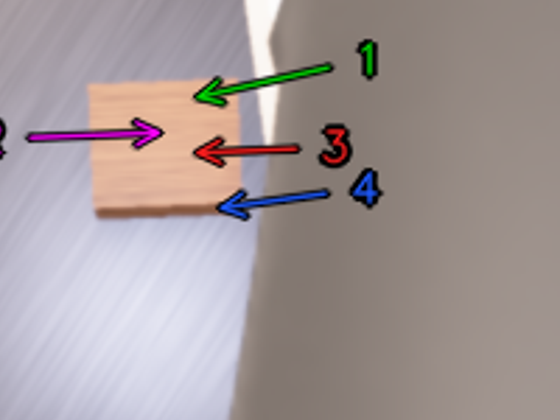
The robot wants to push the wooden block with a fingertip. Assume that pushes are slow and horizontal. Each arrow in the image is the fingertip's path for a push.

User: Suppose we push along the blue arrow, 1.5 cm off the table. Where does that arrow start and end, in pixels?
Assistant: From [326, 193] to [221, 207]

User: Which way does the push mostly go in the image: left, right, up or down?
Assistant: left

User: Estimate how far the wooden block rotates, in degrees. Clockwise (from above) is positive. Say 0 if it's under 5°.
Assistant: 9
